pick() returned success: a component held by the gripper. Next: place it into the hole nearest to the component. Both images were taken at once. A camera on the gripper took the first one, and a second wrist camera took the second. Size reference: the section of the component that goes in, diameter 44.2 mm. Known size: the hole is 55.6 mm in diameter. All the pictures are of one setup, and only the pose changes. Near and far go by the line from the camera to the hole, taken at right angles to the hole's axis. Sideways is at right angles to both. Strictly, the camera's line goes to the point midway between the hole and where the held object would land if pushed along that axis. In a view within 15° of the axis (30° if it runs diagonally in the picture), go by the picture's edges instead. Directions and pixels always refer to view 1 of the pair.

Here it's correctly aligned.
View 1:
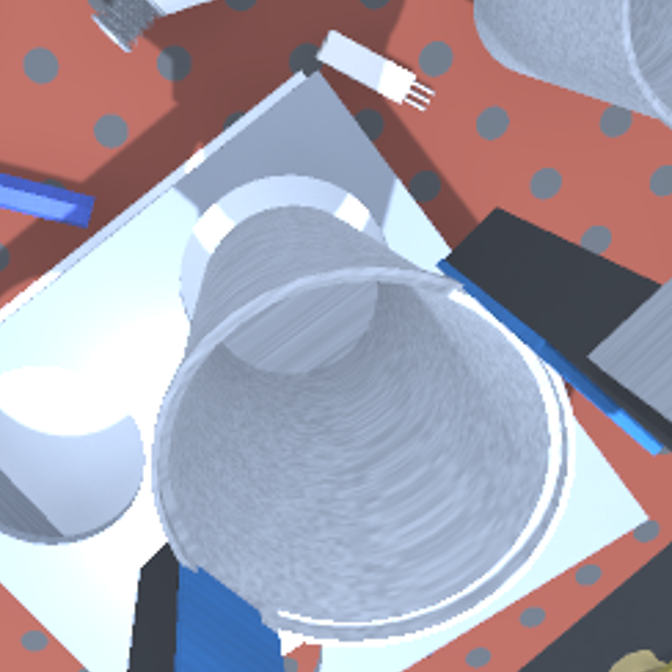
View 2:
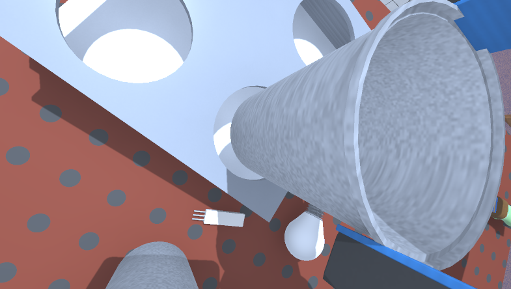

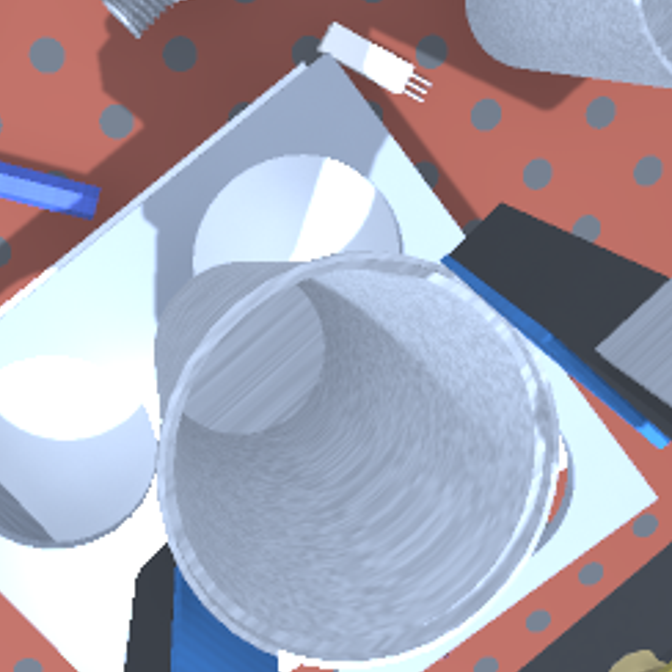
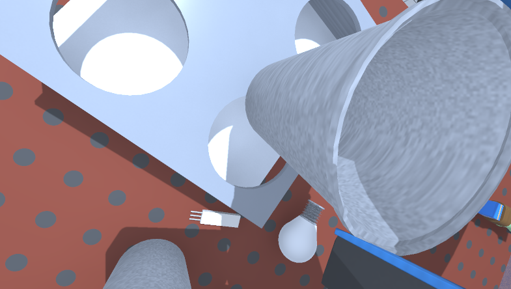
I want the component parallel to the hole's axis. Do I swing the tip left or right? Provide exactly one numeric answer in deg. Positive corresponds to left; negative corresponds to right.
-5.7
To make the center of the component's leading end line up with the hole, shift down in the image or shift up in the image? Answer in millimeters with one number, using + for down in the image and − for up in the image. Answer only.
-19.9
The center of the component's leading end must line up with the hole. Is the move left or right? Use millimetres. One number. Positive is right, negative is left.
16.2
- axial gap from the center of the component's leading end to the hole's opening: 11.4 mm

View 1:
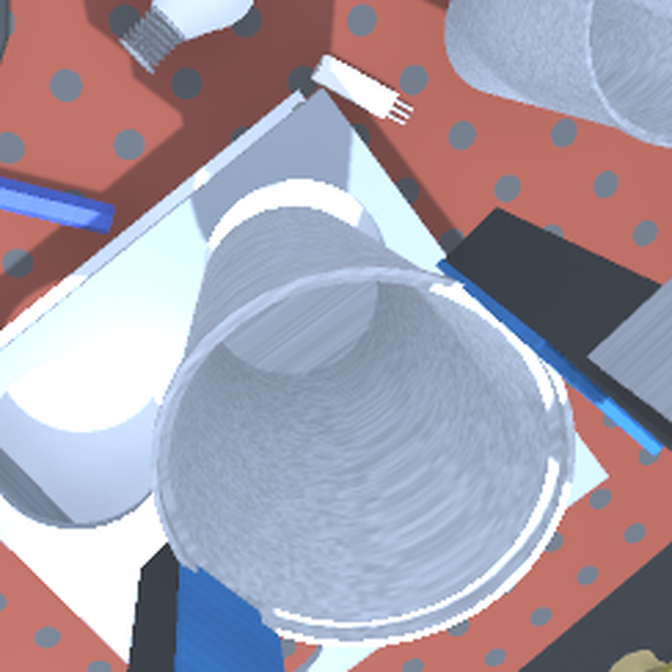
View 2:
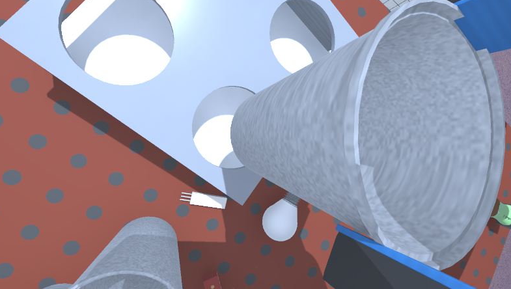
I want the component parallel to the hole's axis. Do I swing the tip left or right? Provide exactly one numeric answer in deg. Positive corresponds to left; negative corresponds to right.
5.2
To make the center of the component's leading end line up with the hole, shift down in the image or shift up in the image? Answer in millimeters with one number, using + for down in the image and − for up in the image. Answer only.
3.5
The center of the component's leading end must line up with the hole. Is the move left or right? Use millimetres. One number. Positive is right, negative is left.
8.8
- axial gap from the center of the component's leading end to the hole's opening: 32.4 mm
